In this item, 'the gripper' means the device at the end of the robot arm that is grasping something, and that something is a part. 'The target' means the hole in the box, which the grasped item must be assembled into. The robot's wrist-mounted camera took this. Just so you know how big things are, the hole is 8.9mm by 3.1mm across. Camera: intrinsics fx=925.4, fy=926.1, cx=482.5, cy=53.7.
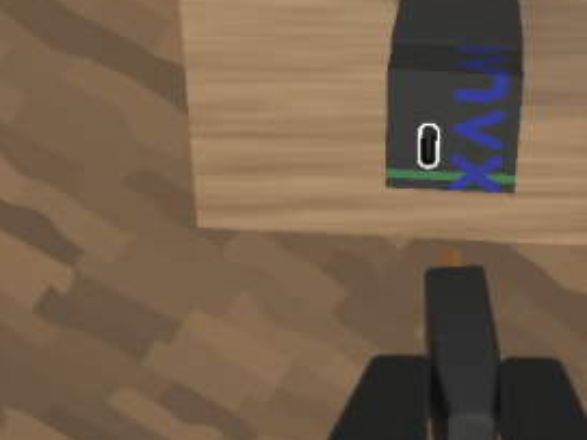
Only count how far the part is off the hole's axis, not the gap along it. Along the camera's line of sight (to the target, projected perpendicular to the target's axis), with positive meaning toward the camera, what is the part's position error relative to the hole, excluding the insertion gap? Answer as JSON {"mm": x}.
{"mm": 5}
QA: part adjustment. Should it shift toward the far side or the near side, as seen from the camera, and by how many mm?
Far side, 5 mm
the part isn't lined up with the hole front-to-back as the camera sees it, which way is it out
forward, toward the camera
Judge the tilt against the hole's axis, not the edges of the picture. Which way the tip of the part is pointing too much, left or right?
It points too much to the left.
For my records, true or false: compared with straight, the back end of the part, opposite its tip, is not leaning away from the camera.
True
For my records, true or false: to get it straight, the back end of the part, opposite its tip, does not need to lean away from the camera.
False
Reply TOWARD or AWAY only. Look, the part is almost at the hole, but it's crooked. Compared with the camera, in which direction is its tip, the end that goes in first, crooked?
AWAY
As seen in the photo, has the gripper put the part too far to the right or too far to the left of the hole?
It has put it too far to the right.
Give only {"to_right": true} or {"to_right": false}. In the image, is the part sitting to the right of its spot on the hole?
{"to_right": true}
